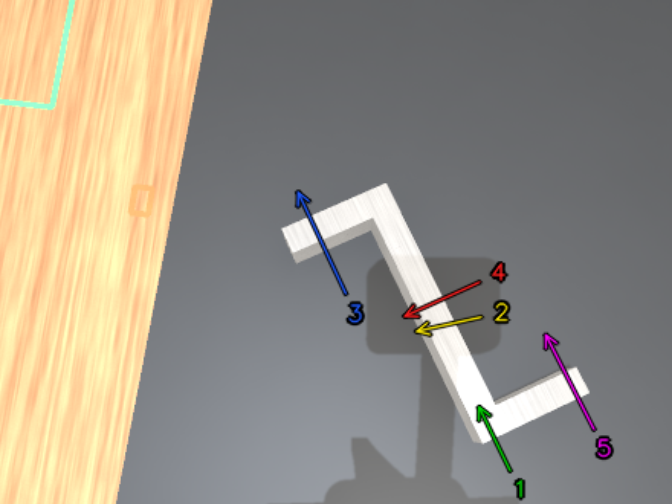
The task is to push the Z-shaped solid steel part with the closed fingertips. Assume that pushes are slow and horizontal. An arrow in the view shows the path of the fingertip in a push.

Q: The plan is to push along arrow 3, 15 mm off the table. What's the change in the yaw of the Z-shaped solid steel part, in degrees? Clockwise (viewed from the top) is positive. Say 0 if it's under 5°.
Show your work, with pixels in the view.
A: The push goes from (346, 294) to (298, 192).
In the view, it goes mostly up.
The center of mass is at (429, 313).
The push's line passes left of the center of mass.
Pushing up, left of the center of mass, turns it clockwise.
Answer: 9
